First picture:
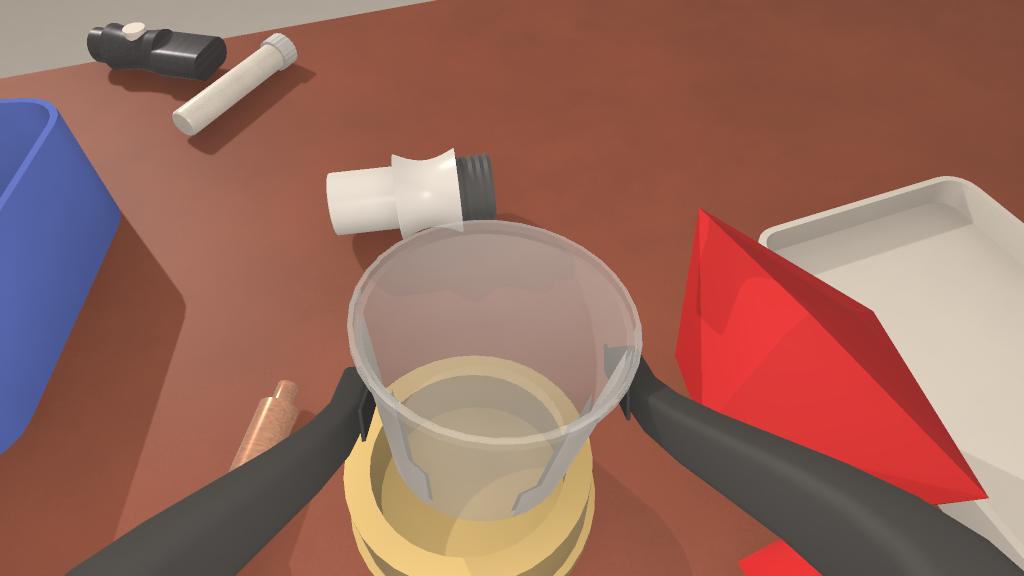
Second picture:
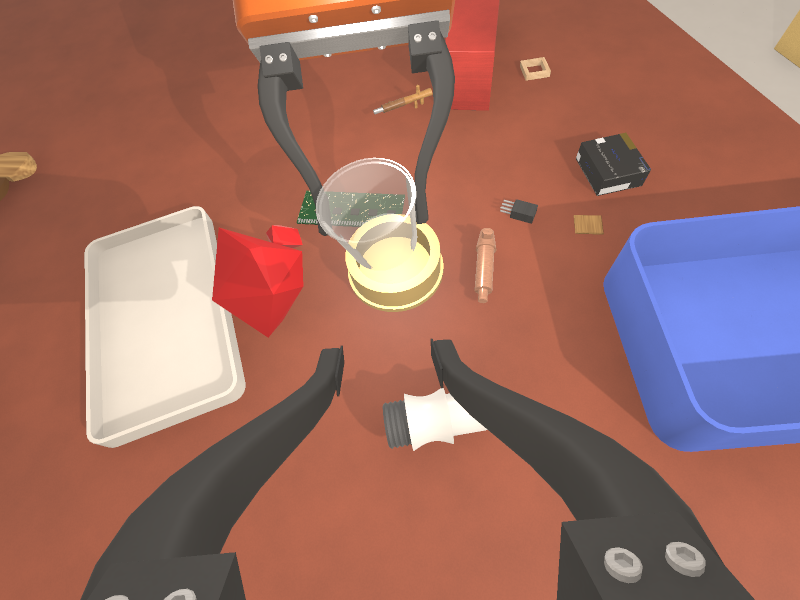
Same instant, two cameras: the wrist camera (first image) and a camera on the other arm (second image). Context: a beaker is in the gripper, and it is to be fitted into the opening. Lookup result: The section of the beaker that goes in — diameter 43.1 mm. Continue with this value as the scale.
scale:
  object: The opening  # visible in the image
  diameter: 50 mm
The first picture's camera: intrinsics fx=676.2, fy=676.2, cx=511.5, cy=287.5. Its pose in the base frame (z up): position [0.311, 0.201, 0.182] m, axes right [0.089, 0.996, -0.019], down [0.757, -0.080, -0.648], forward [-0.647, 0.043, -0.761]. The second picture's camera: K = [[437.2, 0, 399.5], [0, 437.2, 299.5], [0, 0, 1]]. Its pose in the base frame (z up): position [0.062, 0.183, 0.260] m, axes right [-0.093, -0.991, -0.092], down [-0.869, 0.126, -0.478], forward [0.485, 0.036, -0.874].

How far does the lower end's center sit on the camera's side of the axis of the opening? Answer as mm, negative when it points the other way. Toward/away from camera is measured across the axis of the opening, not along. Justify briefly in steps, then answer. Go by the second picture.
The second picture: lower end at (384, 240), opening at (392, 251)
The first picture: lower end at (481, 436), opening at (468, 457)
Let g be the gap along the axis, d the offset away from the second picture's camera, and s the offset to the right in the second picture
s ≈ -4.0 mm
In the second picture it looks 7.4 mm out along the axis: 0.58 g + 0.81 d + 0.01 s = 7.4
In the first picture it looks 4.5 mm out along the axis: 0.45 g - 0.89 d + 0.01 s = 4.5
Solving: g = 11.7 mm, d = 0.8 mm
Answer: -0.8
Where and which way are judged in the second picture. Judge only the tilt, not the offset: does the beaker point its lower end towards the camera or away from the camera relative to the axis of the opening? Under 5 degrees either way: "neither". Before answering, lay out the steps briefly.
Lower end at (384, 240)
30 mm back along its center line: (371, 213)
If it were straight, that would be at (377, 210)
The difference has a component of 1.7 px towards the camera
At about 1.33 px/mm, that's 1.7 / 1.33 = 1.3 mm
Its tail end leans asin(1.3 / 30) = 2° that way, so its lower end points away from the camera
Answer: neither
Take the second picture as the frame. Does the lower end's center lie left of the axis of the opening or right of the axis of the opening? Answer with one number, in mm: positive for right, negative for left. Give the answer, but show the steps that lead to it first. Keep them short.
Lower end at (384, 240), opening at (392, 251)
Gap along the axis ≈ 11.7 mm
Pushed straight in, it lands at (386, 251)
Its miss has a component of 6.0 px left
Scale that way ≈ 1.51 px/mm
Offset = 6.0 / 1.51 = 4.0 mm
Answer: -4.0
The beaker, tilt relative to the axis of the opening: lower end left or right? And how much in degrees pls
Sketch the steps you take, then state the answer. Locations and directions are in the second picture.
Lower end at (384, 240)
30 mm back along its center line: (371, 213)
If it were straight, that would be at (377, 210)
The difference has a component of 6.6 px left
At about 1.73 px/mm, that's 6.6 / 1.73 = 3.8 mm
Its tail end leans asin(3.8 / 30) = 7° that way, so its lower end points right
Answer: Right, 7 degrees
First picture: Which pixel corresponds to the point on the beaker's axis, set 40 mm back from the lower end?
(495, 328)
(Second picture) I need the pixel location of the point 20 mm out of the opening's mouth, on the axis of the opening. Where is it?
(388, 232)
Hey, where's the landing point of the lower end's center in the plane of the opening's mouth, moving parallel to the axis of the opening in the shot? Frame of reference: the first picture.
(484, 458)
